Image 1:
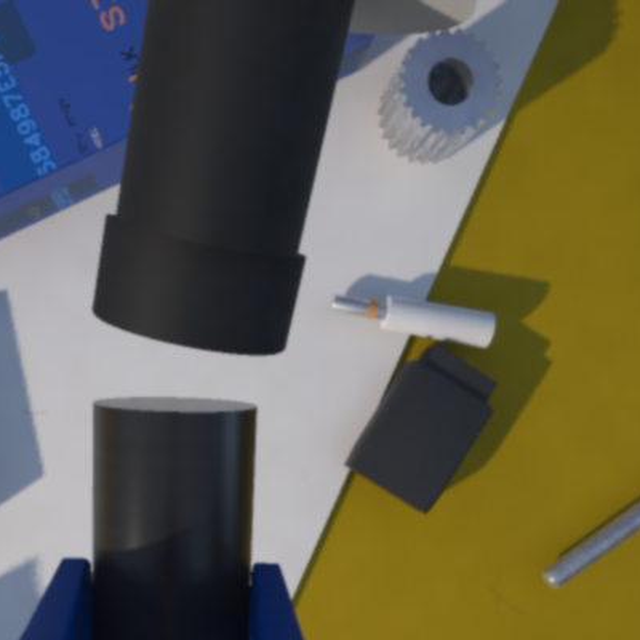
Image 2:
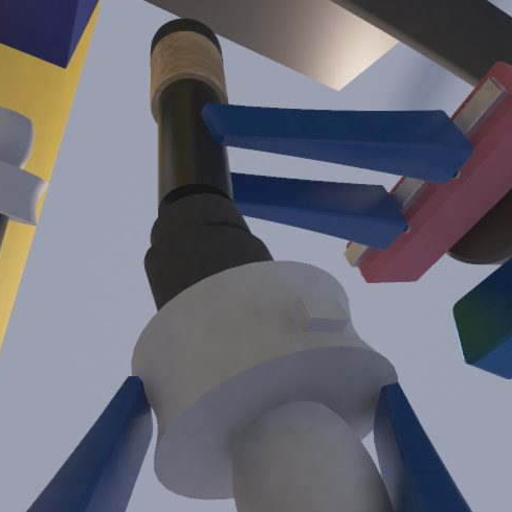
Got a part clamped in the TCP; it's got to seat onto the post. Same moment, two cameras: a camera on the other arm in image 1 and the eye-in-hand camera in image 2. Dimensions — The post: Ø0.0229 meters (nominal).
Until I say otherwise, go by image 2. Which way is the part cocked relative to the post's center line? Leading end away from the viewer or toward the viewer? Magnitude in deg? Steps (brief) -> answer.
If it were straight, the part would be seen about 44° from end-on
It's seen about 40° from end-on
Its back end leans 44 - 40 = 4° toward the viewer, so its leading end points away from the viewer
So: Away, 4°
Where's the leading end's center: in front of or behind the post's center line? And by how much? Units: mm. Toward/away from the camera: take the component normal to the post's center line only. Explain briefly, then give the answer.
Image 2: leading end at (198,233), post at (197,214)
Image 1: leading end at (189,329), post at (175,403)
Let g be the gap along the axis, d the offset away from image 2's camera, and s the offset to the right in image 2
s ≈ -0.1 mm
In image 2 it looks 5.4 mm out along the axis: 0.67 g + 0.74 d = 5.4
In image 1 it looks 10.2 mm out along the axis: 1.0 g - 0.03 d - 0.08 s = 10.2
Solving: g = 10.1 mm, d = -1.9 mm
So: In front, 1.9 mm
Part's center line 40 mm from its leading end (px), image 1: (250,7)
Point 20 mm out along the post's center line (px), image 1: (178,255)
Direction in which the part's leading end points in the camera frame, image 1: [-0.20, 0.92, 0.33]
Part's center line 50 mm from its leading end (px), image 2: (255,368)
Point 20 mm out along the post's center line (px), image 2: (200,263)
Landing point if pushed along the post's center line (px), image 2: (196,209)
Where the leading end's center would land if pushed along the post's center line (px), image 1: (187,403)
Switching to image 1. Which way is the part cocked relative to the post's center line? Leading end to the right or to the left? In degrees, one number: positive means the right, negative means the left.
-9
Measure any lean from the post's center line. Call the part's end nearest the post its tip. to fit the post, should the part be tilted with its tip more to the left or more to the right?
right
